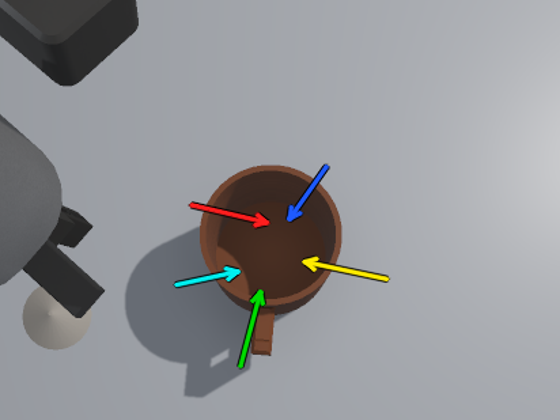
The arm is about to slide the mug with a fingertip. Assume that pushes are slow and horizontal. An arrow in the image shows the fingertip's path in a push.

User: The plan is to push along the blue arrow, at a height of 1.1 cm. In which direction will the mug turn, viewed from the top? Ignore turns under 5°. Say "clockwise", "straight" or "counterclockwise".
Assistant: straight
